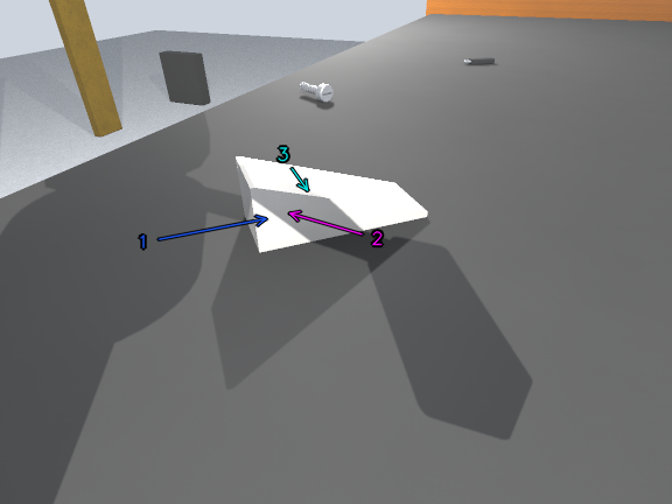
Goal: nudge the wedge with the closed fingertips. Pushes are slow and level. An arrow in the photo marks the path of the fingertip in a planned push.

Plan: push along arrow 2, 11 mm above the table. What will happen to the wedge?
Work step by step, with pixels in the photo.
The push goes from (362, 234) to (290, 213).
In the photo, it goes mostly left.
The center of mass is at (311, 201).
The push's line passes below the center of mass.
Pushing left, below the center of mass, turns it clockwise.
Answer: It slides, and turns clockwise by about 20° (seen from above).
